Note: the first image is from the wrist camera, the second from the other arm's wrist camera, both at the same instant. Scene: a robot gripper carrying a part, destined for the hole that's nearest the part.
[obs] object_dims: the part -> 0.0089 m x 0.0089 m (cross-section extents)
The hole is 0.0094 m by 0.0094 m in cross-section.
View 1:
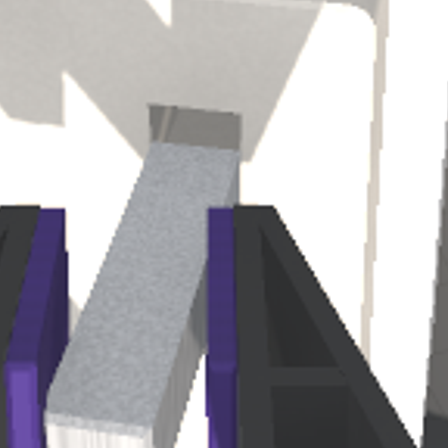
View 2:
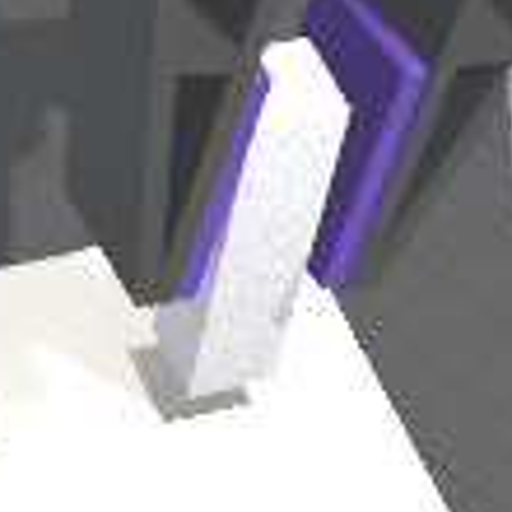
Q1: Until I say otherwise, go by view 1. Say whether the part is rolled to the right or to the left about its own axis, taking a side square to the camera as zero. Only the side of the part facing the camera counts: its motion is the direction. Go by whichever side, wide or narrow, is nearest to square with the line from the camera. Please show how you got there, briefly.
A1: Across its tip, its midline runs from (160, 175) to (236, 183)
Square to the camera, that would run from (162, 166) to (234, 192)
So it's rolled about 17° to the left
Final answer: left

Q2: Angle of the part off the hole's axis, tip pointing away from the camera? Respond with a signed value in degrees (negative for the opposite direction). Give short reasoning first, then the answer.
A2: If it were straight, the part would be seen about 39° from end-on
It's seen about 39° from end-on
Its back end leans 39 - 39 = 0°
Final answer: 0

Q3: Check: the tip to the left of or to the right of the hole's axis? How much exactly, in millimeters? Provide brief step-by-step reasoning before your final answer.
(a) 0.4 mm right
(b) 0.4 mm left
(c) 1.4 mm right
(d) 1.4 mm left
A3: Tip at (198, 179), hole at (194, 148)
Gap along the axis ≈ 3.8 mm
Pushed straight in, it lands at (206, 157)
Its miss has a component of 14.0 px to the right
Scale that way ≈ 9.79 px/mm
Offset = 14.0 / 9.79 = 1.4 mm
Final answer: c

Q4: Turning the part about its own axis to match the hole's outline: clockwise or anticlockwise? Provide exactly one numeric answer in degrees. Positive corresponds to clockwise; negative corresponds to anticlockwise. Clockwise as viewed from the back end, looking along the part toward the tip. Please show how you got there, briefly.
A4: Across its tip, its midline runs from (160, 175) to (236, 183)
Matched to the hole, that would run from (160, 175) to (236, 184)
So it's rolled about 1° anticlockwise
Final answer: 1

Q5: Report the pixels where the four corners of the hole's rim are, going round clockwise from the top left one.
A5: (148, 105), (239, 115), (239, 191), (151, 180)

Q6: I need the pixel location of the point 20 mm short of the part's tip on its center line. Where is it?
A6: (150, 315)

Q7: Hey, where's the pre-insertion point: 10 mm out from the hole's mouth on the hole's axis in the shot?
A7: (172, 208)

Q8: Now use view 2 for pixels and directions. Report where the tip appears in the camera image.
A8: (211, 356)

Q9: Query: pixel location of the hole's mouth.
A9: (190, 375)

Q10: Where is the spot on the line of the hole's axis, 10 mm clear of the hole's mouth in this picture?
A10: (206, 310)

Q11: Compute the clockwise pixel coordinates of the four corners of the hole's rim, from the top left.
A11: (128, 349), (217, 329), (253, 402), (163, 423)

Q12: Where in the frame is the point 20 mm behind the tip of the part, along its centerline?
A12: (246, 218)

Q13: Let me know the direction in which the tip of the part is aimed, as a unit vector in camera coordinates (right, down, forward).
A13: [-0.04, 0.58, 0.81]

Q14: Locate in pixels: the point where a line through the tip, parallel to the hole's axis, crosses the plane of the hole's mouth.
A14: (206, 380)

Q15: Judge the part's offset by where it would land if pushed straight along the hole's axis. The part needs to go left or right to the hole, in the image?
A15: Left

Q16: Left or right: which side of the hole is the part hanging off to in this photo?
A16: right
